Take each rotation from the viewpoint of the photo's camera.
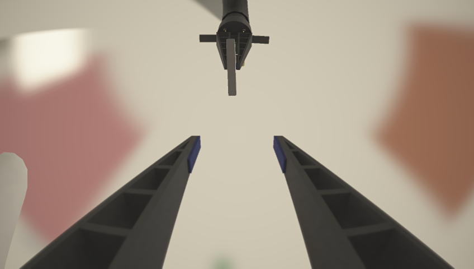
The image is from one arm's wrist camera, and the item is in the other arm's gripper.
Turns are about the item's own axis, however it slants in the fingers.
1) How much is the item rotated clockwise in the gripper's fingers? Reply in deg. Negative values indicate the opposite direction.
-4
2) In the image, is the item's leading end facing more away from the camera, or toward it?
Toward
